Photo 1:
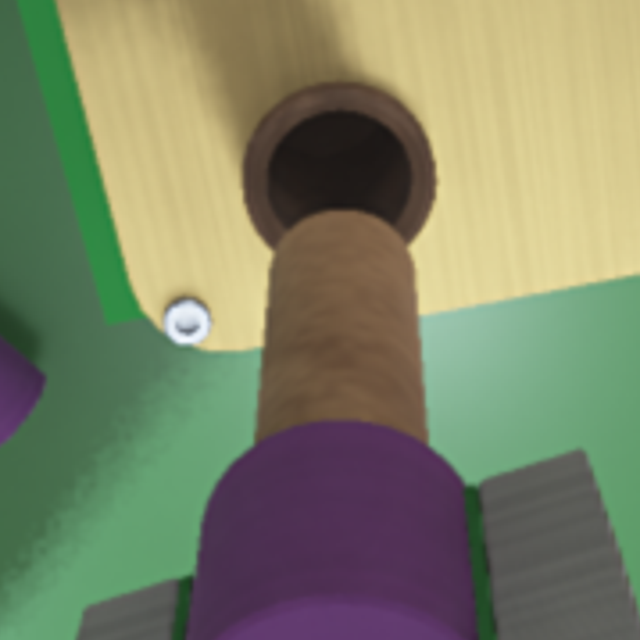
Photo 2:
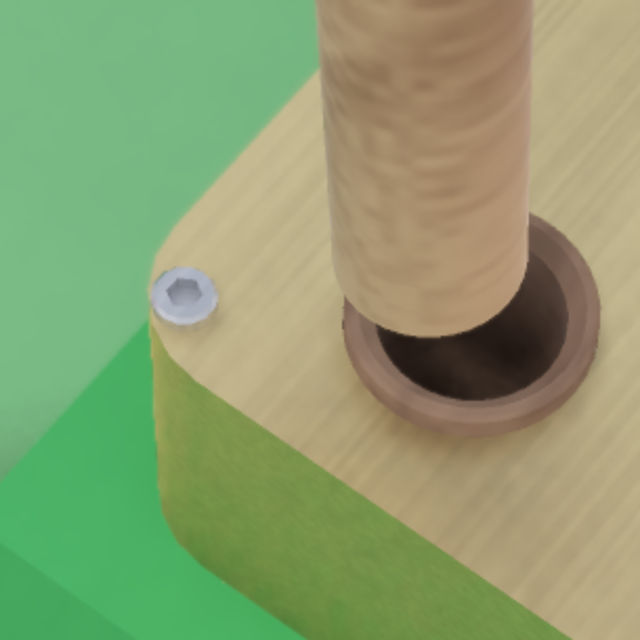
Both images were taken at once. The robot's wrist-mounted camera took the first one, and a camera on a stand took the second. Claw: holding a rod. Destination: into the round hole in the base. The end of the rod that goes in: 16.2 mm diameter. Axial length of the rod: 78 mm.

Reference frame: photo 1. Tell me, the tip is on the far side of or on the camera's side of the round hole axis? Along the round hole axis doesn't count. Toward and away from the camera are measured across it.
Far side
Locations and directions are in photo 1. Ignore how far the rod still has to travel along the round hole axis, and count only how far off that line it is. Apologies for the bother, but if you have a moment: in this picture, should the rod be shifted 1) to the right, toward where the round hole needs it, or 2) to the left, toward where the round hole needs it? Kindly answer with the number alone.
1
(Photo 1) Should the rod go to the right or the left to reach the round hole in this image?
The right
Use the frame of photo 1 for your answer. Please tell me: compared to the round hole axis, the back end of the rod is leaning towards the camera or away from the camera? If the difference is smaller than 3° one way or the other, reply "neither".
neither
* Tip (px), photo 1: (342, 279)
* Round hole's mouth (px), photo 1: (340, 186)
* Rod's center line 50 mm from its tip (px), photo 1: (341, 526)
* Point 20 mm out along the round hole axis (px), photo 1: (353, 255)
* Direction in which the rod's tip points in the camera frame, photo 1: [0.00, -0.55, 0.84]
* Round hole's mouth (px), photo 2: (472, 306)
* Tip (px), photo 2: (429, 253)
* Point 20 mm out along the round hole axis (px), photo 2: (487, 183)
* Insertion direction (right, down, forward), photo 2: [-0.02, 0.42, 0.91]
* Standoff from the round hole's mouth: 14 mm
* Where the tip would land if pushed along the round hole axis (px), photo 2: (422, 337)
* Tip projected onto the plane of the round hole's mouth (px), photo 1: (334, 230)
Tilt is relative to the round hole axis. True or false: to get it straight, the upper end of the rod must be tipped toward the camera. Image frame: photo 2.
True
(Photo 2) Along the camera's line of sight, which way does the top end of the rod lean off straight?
Away from the camera
